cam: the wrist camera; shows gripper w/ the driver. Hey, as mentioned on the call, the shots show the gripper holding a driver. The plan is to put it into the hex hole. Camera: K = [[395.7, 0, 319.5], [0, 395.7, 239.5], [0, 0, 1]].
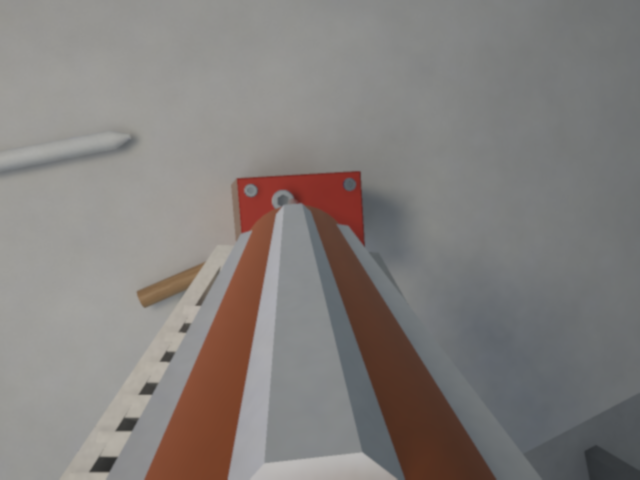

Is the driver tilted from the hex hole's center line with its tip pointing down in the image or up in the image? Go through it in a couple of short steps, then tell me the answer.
Tip at [292, 203]
50 mm back along its center line: [294, 230]
If it were straight, that would be at [300, 201]
The difference has a component of 28.9 px down in the image
At about 3.85 px/mm, that's 28.9 / 3.85 = 7.5 mm
Its tail end leans asin(7.5 / 50) = 9° that way, so its tip points up in the image
Answer: Up

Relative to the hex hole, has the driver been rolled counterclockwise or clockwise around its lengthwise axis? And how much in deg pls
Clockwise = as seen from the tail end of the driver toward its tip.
7 deg clockwise

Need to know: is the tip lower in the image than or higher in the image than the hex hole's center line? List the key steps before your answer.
Tip at [292, 203], hex hole at [283, 201]
Gap along the axis ≈ 7.3 mm
Pushed straight in, it lands at [292, 204]
Its miss has a component of 3.0 px down in the image
Scale that way ≈ 2.5 px/mm
Offset = 3.0 / 2.5 = 1.2 mm
Answer: Lower

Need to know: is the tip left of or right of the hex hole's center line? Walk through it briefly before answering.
Tip at [292, 203], hex hole at [283, 201]
Gap along the axis ≈ 7.3 mm
Pushed straight in, it lands at [292, 204]
Its miss has a component of 8.8 px right
Scale that way ≈ 2.5 px/mm
Offset = 8.8 / 2.5 = 3.5 mm
Answer: Right

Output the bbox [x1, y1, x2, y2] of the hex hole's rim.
[277, 194, 289, 207]

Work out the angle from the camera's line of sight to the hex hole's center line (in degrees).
1

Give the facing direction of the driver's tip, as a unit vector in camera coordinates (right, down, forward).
[-0.08, -0.23, 0.97]

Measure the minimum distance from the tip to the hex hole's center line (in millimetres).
3.7
